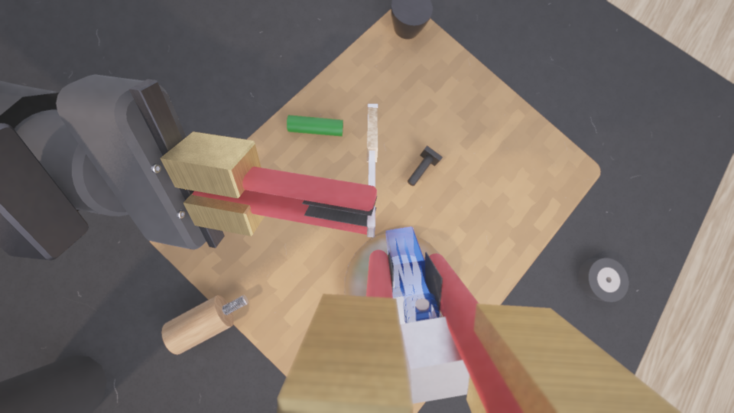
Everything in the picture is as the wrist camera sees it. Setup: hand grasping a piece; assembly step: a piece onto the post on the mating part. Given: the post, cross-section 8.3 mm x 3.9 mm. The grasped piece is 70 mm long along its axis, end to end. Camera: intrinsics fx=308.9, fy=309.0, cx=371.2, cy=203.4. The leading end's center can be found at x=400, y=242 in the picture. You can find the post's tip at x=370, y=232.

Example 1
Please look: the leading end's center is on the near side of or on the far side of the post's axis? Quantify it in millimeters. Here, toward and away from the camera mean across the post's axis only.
Far side, 4.9 mm

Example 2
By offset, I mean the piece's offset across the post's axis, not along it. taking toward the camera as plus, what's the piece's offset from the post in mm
-4.9 mm

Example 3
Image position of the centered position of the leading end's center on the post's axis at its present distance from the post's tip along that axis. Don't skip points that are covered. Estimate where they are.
x=370, y=236

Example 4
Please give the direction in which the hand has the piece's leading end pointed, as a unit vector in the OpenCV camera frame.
[-0.11, -0.55, 0.83]

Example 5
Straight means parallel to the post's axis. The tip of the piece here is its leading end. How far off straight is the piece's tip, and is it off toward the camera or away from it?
9°, away from the camera

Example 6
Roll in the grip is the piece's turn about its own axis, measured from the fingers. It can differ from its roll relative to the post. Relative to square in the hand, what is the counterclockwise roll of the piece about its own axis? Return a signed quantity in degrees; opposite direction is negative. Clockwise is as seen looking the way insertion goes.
+9

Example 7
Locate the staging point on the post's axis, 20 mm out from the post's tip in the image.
x=370, y=265

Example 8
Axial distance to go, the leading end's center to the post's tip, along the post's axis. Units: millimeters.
2.6 mm

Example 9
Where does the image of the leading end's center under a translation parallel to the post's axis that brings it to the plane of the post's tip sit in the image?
x=399, y=238

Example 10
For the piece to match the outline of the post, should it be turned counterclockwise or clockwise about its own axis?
Clockwise

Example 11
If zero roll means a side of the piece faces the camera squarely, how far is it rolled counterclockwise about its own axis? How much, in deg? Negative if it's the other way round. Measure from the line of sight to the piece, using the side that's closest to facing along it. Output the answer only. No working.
-9

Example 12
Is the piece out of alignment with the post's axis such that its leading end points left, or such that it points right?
Left

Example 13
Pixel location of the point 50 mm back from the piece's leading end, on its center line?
x=424, y=328
